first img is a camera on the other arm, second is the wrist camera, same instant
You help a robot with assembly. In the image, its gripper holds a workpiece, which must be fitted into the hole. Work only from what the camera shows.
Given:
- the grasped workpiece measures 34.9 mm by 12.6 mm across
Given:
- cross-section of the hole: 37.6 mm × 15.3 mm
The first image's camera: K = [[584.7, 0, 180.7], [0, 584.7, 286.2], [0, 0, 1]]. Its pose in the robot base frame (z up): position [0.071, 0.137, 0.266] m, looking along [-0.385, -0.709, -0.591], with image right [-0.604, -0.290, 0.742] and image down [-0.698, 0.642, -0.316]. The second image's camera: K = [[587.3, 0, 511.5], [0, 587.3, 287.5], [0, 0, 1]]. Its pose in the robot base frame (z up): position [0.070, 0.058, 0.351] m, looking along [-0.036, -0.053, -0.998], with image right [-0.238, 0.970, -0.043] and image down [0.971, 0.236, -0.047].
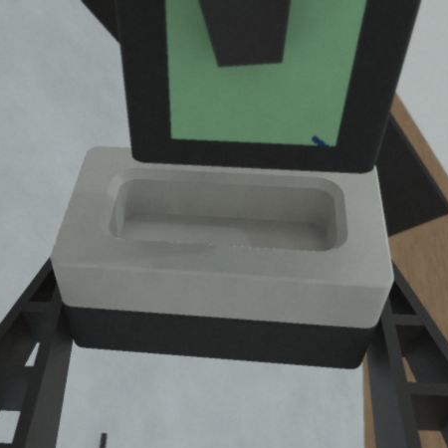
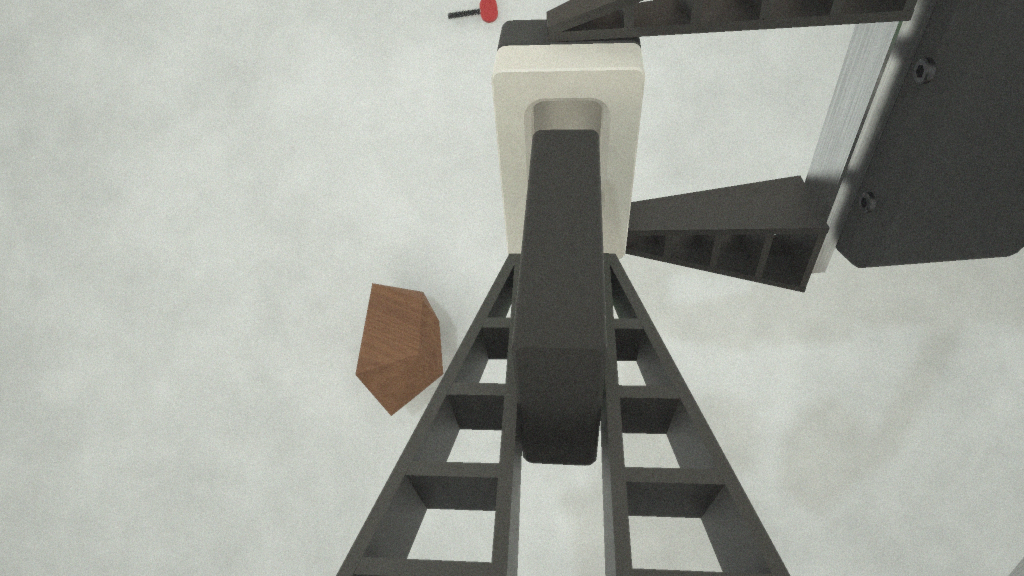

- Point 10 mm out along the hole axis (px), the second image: (565,206)

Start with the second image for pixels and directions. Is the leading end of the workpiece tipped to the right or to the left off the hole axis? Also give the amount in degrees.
0°
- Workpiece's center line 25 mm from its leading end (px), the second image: (562,288)
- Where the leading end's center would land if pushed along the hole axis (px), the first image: (246,207)
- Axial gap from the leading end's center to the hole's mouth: 12.7 mm
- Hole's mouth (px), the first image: (223,206)

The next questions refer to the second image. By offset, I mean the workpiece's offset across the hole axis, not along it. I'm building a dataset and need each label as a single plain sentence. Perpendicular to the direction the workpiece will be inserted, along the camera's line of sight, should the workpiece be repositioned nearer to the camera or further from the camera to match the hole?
It should be repositioned further from the camera.

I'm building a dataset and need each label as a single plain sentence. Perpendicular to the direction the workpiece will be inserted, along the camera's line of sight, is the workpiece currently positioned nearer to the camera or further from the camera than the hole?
It is positioned nearer to the camera.
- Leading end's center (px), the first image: (251,144)
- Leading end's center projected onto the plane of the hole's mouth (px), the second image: (566,164)
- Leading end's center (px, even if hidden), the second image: (565,200)
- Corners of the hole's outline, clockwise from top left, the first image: (120,172), (334,183), (340,246), (104,231)
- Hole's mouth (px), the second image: (566,178)

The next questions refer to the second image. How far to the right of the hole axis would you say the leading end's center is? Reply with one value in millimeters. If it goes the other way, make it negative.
-0.1
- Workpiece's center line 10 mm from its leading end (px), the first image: (256,83)
